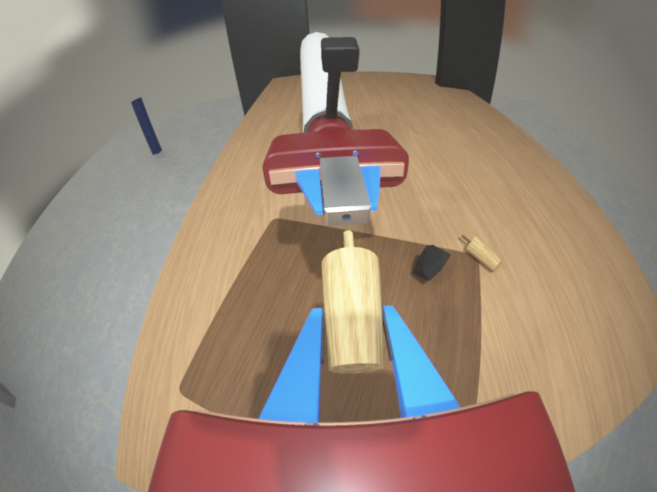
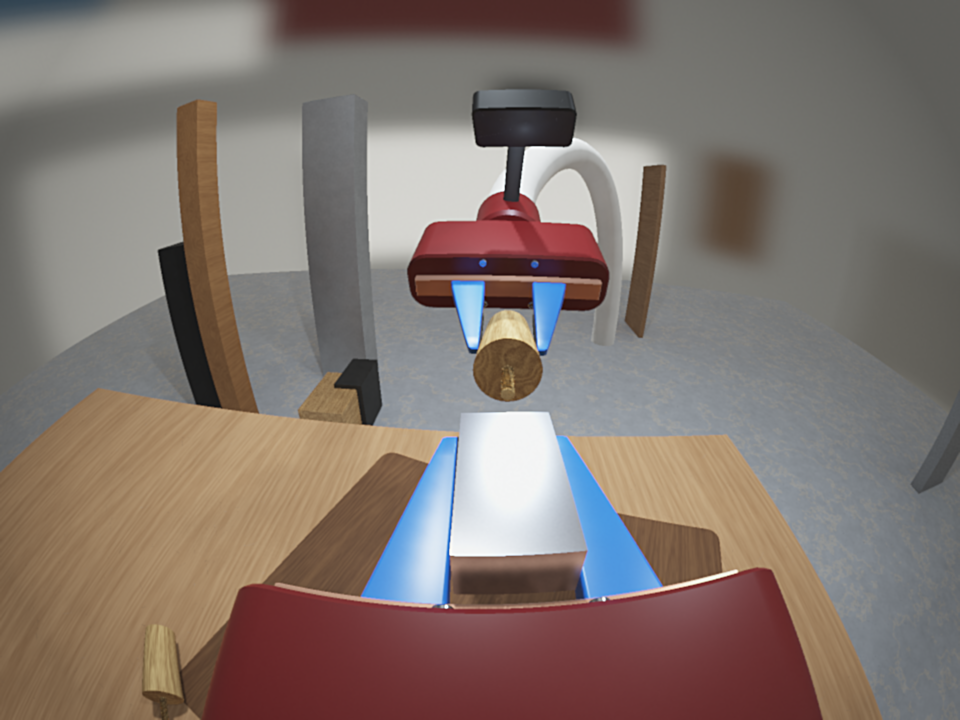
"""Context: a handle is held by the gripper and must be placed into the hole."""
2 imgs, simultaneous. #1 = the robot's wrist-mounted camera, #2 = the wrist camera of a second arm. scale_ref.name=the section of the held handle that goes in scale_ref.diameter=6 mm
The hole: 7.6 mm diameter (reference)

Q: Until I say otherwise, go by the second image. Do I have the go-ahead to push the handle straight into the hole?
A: No. Swing the handle's tail end 4 deg left, pivoting on its tip. Move the handle 2 mm left and 5 mm away from the camera. Then guide it straight in.
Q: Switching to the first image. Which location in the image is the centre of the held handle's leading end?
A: (348, 233)
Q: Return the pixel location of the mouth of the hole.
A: (346, 218)
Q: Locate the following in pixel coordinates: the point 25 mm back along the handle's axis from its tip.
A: (350, 266)
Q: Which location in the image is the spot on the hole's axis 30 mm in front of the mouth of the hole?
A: (352, 252)
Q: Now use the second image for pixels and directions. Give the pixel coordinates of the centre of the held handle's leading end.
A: (507, 395)
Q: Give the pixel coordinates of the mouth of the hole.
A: (506, 430)
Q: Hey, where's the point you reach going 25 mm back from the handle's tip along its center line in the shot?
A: (507, 370)
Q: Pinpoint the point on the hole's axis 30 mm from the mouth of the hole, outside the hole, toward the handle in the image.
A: (502, 393)
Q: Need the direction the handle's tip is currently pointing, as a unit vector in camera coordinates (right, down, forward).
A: [-0.07, 0.39, -0.92]
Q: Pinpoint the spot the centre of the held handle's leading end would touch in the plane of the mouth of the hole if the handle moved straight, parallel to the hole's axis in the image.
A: (510, 418)
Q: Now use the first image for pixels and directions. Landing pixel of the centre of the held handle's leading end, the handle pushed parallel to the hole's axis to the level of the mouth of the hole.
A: (344, 212)
